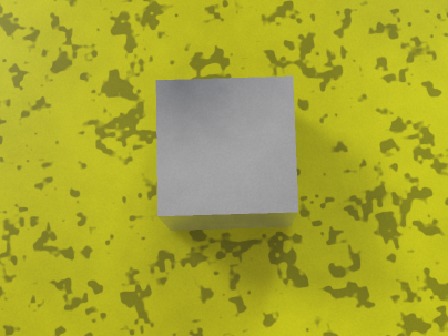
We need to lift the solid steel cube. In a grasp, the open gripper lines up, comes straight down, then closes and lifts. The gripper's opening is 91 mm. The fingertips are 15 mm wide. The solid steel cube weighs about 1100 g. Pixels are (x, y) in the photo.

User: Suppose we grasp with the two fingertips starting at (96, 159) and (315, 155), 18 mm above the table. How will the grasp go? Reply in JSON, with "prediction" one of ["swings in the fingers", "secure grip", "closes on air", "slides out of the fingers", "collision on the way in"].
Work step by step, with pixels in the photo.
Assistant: Way in: clear.
The fingers overlap it by 34 mm from their tips.
Width at the pads: 51 mm
Once gripped, the pads press on it head-on.
Weight: about 1100 g
Center of mass: (227, 158), 2 mm horizontally from the middle of where it's gripped
The pads can hold that.
Answer: {"prediction": "secure grip"}
